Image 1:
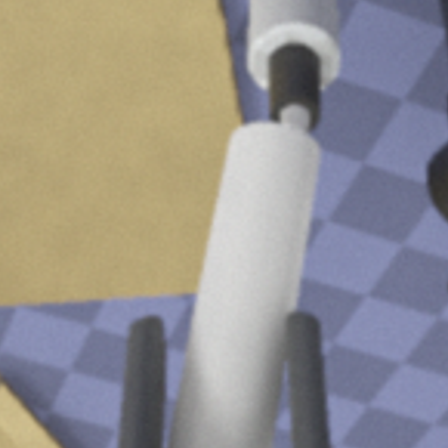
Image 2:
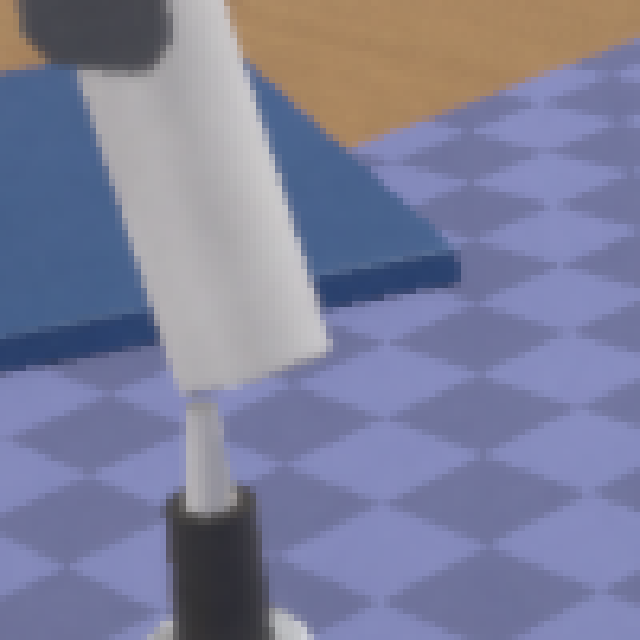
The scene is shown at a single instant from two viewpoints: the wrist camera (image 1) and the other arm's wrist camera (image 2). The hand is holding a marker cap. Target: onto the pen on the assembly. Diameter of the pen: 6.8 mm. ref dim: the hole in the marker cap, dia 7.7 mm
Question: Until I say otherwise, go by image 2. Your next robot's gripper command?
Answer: Swing the marker cap's back end 11.9° right and 16.8° towards the camera, pivoting on its leading end. Move the marker cap 3.7 mm left and 0.5 mm towards the camera. Then slide it straight on.
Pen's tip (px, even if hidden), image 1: [295, 155]
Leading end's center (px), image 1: [275, 145]
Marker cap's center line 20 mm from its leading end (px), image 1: [245, 310]
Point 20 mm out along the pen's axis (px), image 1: [296, 286]
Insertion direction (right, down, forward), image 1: [0.06, -0.64, 0.76]
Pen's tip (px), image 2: [200, 406]
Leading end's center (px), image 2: [255, 372]
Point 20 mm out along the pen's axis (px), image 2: [170, 108]
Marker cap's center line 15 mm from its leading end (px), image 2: [185, 147]
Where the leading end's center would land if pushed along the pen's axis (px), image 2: [257, 397]
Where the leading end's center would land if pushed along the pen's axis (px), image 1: [275, 134]
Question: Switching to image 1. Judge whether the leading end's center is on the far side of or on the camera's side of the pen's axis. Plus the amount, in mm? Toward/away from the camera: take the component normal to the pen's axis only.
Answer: 3.1 mm to the camera's side
